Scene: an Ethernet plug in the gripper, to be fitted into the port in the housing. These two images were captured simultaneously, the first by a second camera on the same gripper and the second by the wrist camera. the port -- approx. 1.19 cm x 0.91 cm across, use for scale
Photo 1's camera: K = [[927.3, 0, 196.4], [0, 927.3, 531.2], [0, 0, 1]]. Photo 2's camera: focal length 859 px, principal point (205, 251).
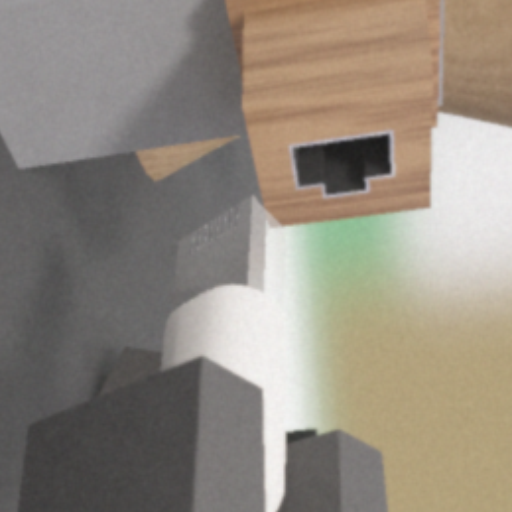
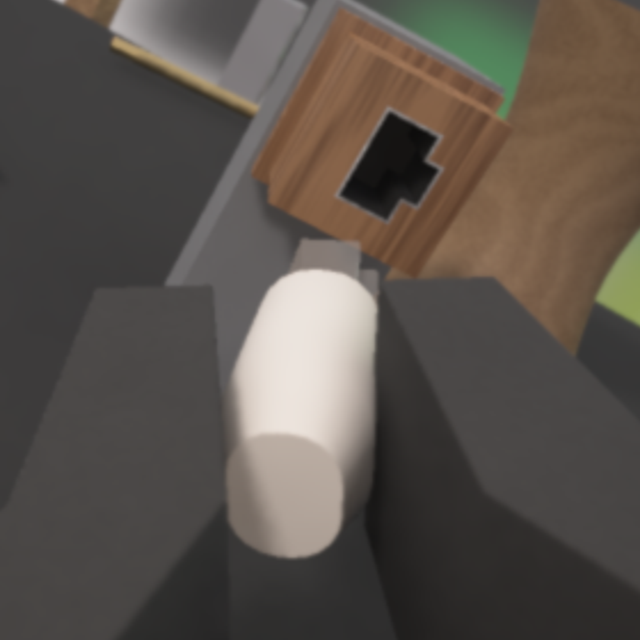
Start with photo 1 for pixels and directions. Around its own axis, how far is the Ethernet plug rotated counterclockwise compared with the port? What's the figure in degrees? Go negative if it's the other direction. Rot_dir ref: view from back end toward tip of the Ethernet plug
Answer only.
28

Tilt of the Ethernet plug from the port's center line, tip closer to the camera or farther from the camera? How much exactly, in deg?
8° farther

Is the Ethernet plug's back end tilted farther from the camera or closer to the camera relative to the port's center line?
closer

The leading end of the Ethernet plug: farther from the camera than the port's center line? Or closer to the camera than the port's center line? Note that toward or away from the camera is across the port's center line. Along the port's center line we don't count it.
farther

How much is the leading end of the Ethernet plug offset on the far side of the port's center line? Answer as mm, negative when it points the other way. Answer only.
1.0
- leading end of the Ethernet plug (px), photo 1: (231, 234)
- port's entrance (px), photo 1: (342, 160)
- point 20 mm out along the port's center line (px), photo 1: (347, 291)
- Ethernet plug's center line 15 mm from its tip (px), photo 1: (225, 325)
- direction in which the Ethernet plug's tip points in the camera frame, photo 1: [0.06, -0.86, 0.50]
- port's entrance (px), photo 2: (387, 166)
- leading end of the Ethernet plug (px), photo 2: (329, 287)
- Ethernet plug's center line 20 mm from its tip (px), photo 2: (314, 355)
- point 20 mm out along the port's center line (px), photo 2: (410, 216)
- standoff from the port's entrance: 10.0 mm
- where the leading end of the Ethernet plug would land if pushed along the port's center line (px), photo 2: (325, 258)
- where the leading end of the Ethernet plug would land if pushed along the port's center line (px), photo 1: (232, 172)

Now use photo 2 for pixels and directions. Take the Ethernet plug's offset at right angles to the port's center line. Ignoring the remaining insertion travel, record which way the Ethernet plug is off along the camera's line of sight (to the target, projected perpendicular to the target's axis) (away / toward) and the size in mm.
Away, 9.4 mm

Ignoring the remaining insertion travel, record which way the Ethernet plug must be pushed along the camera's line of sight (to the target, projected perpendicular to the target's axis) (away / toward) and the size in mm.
Toward, 9.4 mm

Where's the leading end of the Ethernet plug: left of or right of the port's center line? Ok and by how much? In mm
10.2 mm left

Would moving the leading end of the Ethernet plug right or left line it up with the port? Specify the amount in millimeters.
10.2 mm right
